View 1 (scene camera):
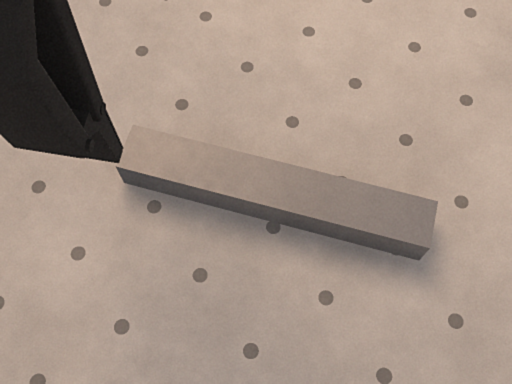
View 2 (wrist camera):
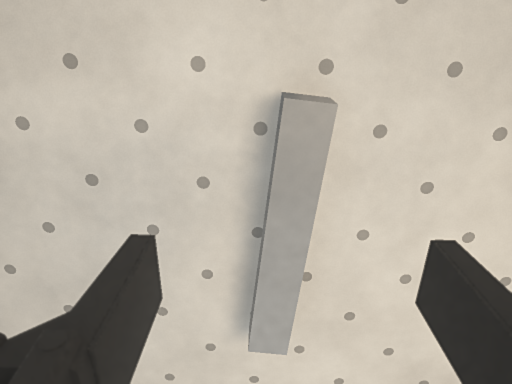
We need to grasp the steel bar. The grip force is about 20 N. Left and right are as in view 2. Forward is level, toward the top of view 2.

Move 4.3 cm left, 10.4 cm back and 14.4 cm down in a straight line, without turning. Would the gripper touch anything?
Yes.
